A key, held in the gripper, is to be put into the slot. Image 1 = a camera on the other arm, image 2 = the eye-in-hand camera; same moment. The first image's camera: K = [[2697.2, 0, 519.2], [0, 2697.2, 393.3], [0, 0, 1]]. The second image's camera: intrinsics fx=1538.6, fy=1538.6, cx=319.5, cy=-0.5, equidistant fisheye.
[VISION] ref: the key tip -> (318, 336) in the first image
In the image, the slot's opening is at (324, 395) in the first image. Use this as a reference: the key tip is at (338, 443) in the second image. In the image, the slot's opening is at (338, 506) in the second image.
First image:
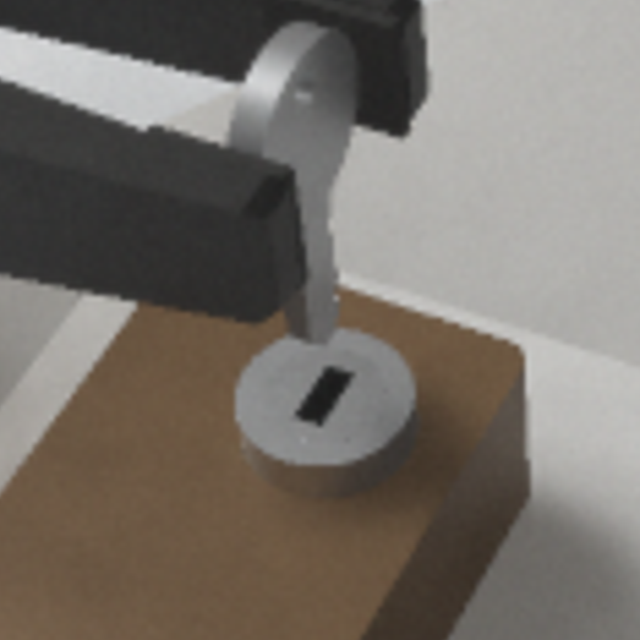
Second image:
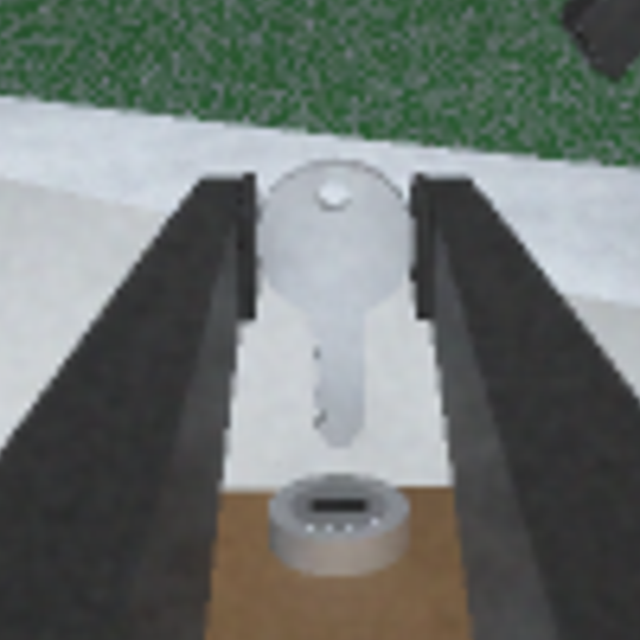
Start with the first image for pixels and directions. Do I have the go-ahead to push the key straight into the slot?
Yes. It's lined up and straight, so guide it straight in.
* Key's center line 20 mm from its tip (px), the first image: (301, 197)
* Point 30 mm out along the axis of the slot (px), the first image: (298, 194)
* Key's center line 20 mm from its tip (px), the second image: (336, 304)
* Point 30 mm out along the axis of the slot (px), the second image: (337, 301)
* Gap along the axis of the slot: 9.5 mm
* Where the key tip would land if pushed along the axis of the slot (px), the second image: (338, 505)
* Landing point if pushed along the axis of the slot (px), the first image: (326, 396)
